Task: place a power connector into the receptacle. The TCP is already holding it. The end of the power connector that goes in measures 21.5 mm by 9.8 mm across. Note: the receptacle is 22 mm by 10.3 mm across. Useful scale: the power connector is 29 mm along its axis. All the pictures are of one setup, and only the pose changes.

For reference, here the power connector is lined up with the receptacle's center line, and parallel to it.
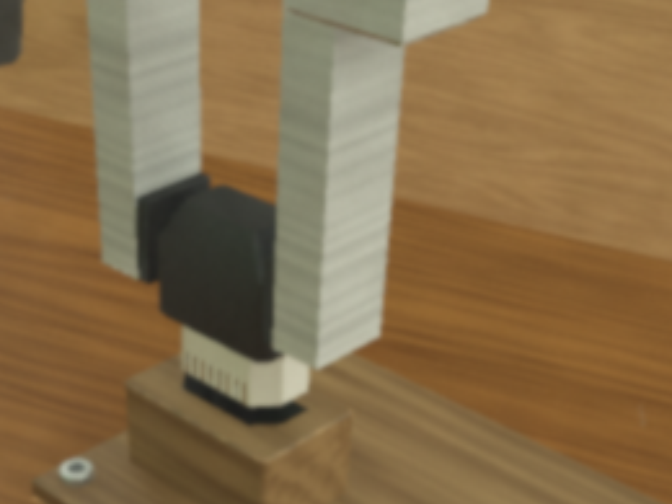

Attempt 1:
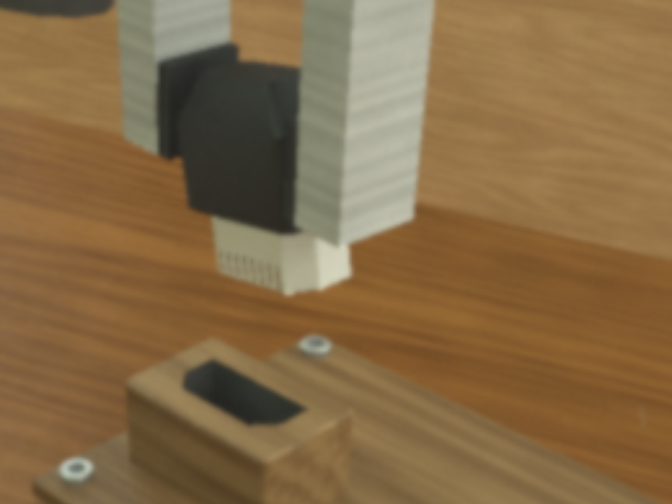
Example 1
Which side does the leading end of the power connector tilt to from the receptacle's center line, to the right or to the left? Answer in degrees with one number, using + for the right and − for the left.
7
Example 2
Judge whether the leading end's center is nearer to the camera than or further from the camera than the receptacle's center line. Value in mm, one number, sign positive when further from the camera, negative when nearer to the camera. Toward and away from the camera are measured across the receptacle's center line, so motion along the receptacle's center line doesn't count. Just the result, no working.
-3.3
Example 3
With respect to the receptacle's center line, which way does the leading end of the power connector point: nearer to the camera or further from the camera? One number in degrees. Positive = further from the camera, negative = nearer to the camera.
-7
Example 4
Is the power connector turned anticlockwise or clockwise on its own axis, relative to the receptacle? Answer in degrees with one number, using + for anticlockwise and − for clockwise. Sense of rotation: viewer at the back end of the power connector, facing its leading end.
-5
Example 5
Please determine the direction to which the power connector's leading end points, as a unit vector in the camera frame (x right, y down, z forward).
[0.12, 0.84, 0.53]

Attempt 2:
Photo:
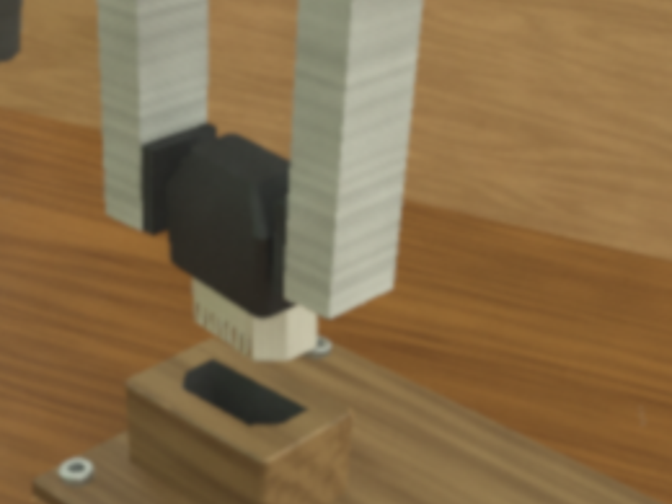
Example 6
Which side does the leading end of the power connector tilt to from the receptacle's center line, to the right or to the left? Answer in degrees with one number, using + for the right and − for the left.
2
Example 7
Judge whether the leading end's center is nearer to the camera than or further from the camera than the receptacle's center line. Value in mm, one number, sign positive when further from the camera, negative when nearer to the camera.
1.6
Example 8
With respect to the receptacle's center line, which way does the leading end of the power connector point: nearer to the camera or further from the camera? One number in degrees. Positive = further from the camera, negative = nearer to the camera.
3
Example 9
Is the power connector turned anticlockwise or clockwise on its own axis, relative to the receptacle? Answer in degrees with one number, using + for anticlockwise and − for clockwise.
-7
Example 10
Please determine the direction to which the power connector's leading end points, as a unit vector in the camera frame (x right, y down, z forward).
[0.04, 0.74, 0.67]

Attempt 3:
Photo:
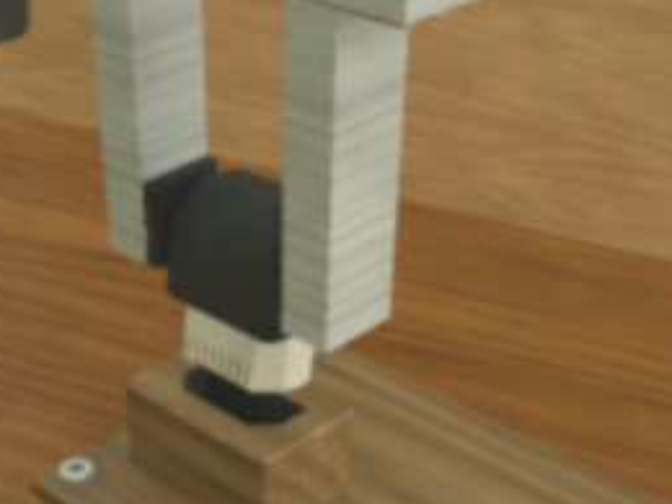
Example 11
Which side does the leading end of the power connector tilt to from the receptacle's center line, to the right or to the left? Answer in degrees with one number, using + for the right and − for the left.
-5
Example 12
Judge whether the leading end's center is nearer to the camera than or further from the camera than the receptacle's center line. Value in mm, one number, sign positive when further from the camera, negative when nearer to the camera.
0.2
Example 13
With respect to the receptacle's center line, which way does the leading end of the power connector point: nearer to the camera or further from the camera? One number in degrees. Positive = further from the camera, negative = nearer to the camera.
-5
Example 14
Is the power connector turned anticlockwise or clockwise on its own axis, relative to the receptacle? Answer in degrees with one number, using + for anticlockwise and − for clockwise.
0
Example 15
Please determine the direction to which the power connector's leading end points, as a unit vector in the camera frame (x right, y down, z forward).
[-0.09, 0.82, 0.56]
